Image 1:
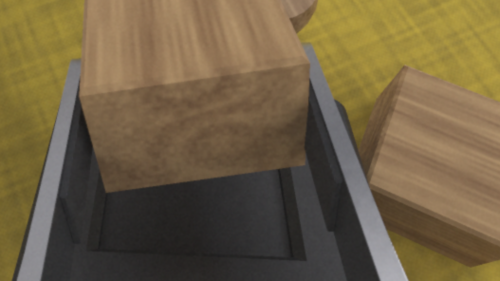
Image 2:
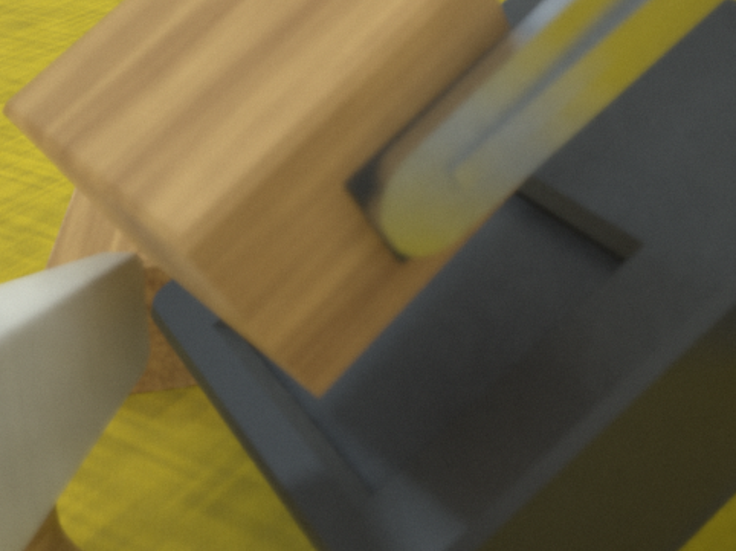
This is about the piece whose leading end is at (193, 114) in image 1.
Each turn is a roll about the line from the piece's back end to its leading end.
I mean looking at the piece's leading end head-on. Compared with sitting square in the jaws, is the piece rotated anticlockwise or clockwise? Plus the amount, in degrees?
clockwise, 4 degrees

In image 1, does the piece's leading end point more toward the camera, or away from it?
away

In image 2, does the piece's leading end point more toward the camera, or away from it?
away
